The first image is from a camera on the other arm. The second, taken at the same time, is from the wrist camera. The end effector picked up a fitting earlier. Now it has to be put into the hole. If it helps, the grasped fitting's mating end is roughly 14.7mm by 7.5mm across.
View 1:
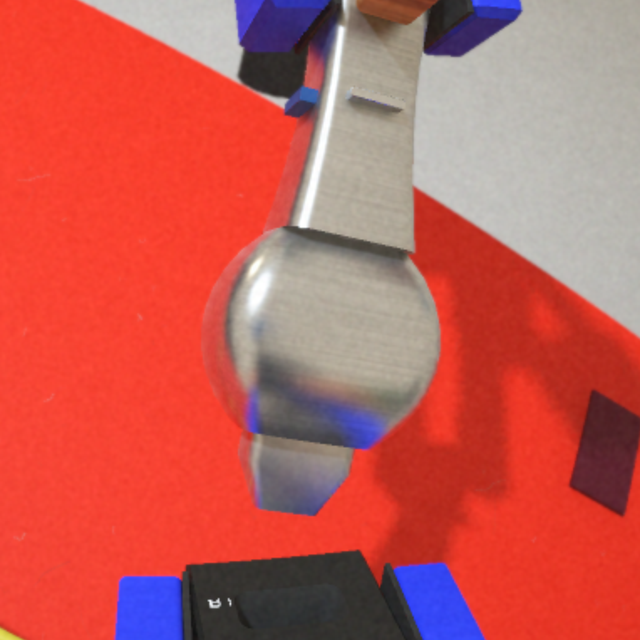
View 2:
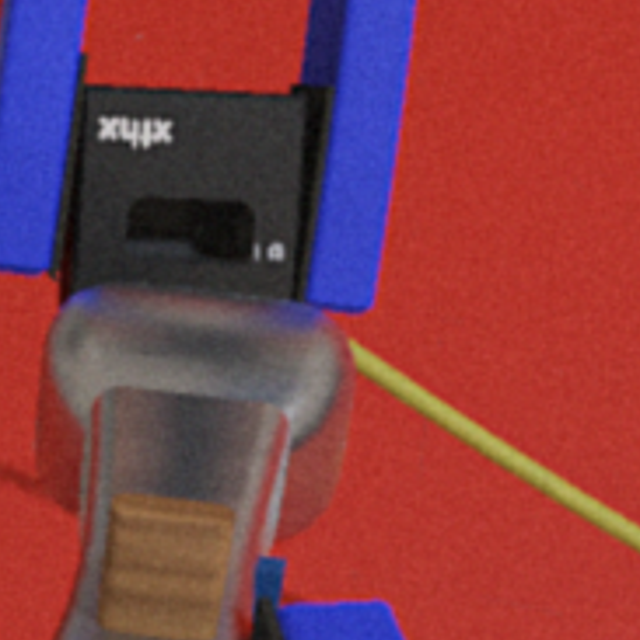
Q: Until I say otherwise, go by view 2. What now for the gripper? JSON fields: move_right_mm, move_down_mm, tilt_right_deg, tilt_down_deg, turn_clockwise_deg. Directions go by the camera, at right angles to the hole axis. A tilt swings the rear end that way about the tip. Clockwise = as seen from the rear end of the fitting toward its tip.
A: {"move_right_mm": -0.1, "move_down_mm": -7.1, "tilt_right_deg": 13, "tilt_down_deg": -16, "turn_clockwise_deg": -1}
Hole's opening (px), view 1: (292, 605)
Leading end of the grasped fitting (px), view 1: (283, 508)
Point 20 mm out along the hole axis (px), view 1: (306, 480)
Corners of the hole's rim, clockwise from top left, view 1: (231, 592), (337, 582), (353, 618), (241, 630)
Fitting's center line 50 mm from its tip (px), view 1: (351, 141)
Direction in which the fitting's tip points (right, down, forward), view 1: [-0.19, 0.98, -0.03]
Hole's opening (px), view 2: (190, 232)
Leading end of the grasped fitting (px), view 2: (208, 307)
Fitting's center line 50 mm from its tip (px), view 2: (168, 569)
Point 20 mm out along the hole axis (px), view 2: (223, 252)
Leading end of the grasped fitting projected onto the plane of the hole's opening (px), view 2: (190, 292)
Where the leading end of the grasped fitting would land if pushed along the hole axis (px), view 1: (277, 574)
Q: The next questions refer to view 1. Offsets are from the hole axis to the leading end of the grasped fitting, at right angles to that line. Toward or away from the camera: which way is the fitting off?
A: Away from the camera
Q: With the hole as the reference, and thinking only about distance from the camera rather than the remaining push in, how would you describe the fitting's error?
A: Further from the camera than the target
